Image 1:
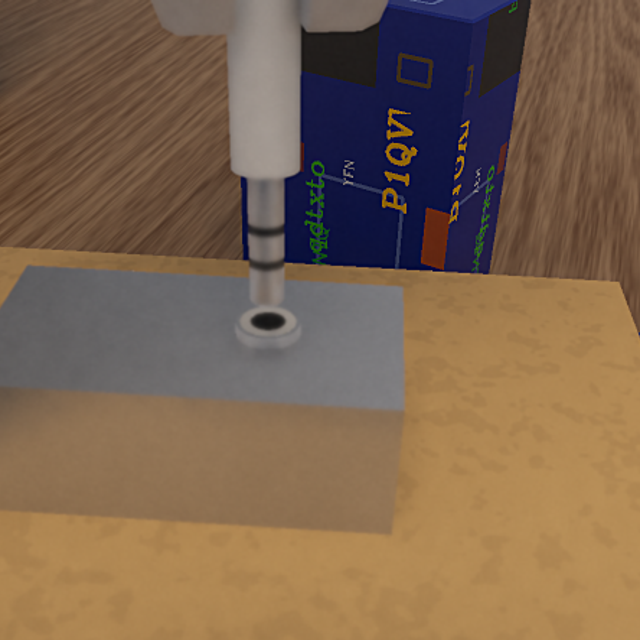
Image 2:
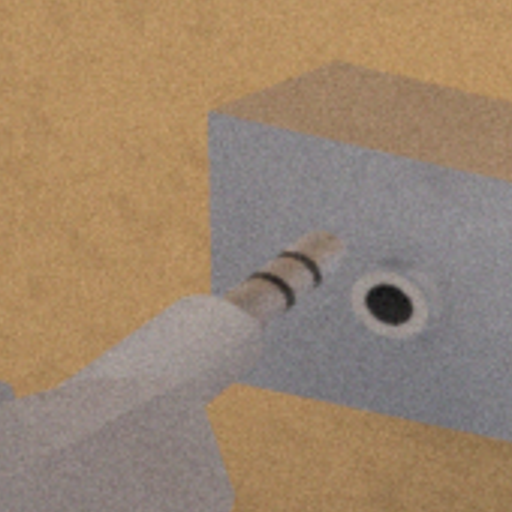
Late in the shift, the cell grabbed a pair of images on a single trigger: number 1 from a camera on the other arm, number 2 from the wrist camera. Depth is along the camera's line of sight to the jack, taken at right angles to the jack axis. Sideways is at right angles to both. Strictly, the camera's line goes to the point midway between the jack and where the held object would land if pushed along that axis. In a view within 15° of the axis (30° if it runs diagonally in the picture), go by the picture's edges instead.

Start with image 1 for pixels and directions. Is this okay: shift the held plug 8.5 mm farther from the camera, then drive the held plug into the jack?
Not yet. Swing the held plug's back end 6.1° closer to the camera, pivoting on its leading end. Then make that move, and guide it straight in.
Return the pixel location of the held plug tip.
[267, 302]
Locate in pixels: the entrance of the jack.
[268, 321]
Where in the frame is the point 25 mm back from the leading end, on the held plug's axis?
[264, 45]
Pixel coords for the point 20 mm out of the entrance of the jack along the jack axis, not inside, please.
[266, 153]
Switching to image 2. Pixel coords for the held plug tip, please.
[329, 246]
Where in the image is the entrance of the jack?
[389, 304]
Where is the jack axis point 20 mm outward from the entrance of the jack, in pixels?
[239, 409]
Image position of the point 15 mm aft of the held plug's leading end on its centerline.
[206, 341]
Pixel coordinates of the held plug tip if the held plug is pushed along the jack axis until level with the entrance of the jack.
[382, 215]
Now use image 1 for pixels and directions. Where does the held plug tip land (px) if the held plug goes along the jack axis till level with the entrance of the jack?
[267, 362]
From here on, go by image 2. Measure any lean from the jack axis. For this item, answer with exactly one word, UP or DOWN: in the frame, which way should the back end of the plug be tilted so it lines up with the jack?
UP
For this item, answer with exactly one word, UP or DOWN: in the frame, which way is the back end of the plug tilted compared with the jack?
DOWN
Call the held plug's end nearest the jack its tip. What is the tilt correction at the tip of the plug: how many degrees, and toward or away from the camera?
3.7° away from the camera
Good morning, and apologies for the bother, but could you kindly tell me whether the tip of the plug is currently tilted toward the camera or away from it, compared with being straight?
Toward
